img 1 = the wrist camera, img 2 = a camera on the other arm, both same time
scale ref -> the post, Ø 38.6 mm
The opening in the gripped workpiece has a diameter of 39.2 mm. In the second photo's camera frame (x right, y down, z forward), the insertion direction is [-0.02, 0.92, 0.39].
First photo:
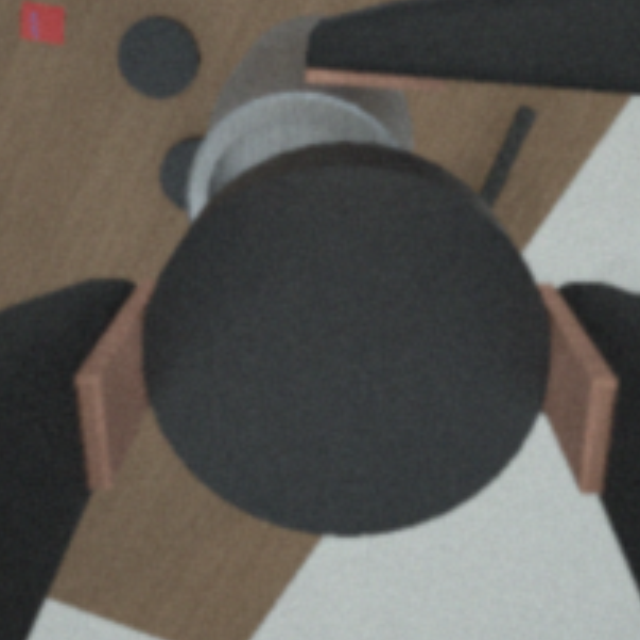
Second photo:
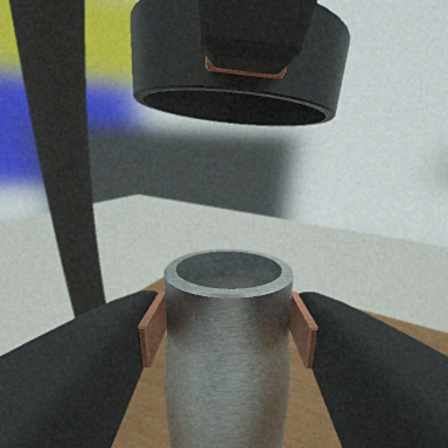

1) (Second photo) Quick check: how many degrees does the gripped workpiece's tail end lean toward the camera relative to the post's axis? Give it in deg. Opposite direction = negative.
-0.4
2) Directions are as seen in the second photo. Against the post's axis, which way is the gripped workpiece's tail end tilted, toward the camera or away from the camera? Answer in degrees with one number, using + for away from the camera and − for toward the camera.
0.4
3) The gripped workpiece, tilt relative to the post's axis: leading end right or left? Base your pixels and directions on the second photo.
left
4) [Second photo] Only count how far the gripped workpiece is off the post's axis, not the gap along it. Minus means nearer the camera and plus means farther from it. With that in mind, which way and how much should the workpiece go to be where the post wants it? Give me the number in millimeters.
+7.6 mm
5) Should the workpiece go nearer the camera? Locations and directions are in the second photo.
No
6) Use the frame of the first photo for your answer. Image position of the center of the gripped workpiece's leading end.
(346, 318)
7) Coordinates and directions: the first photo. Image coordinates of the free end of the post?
(300, 208)
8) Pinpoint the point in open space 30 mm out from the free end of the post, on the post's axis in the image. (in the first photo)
(288, 286)
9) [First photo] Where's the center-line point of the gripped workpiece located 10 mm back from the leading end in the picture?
(346, 356)
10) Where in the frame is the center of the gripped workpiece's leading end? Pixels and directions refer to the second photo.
(235, 112)
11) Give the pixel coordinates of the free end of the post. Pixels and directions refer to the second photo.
(229, 266)
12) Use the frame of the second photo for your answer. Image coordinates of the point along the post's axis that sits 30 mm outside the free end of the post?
(230, 158)
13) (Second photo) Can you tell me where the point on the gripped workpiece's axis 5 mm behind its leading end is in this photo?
(237, 85)
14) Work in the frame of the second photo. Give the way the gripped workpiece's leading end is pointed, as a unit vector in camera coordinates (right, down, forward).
[-0.08, 0.92, 0.39]
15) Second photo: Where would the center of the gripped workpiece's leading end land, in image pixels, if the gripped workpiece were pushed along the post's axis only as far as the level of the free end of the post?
(231, 276)
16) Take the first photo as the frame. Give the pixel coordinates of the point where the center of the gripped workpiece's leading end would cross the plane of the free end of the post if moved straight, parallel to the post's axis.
(346, 206)
